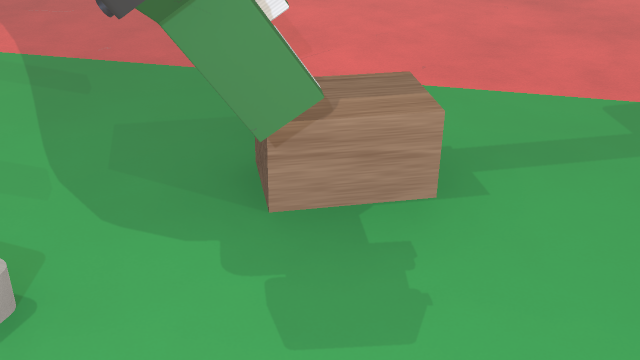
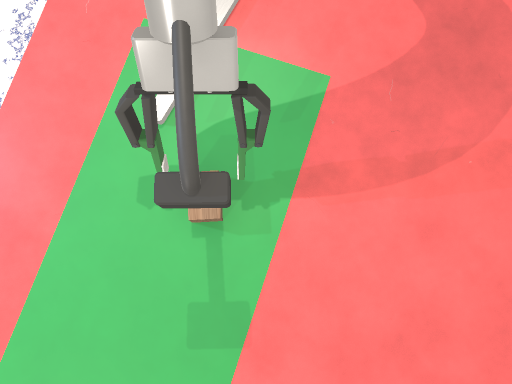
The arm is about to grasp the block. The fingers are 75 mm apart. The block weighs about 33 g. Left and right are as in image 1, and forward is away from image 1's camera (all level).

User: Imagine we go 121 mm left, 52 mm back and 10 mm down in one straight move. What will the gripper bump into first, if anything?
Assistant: Nothing
